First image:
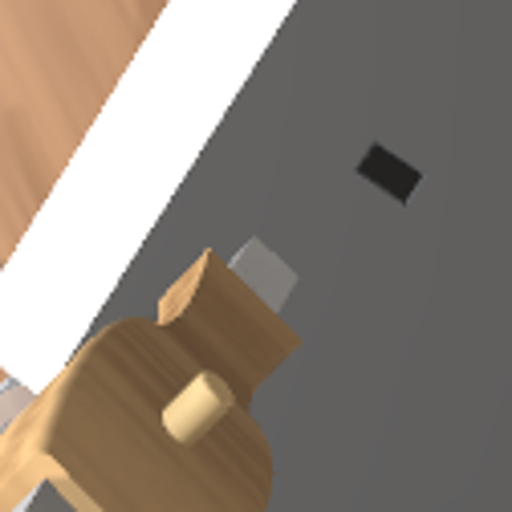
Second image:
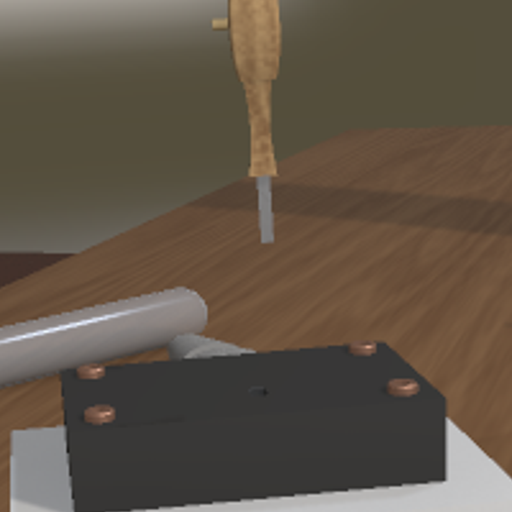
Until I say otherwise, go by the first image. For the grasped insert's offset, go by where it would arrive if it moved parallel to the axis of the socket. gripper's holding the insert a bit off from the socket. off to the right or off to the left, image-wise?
to the left

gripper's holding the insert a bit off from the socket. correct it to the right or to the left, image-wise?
to the right

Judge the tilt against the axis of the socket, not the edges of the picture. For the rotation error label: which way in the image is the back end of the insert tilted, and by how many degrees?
Right, 2°

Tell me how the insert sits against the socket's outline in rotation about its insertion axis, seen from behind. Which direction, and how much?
Clockwise, 10 degrees

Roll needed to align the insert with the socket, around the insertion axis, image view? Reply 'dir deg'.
ccw 10

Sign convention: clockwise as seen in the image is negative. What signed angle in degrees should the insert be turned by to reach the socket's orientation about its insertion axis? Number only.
10
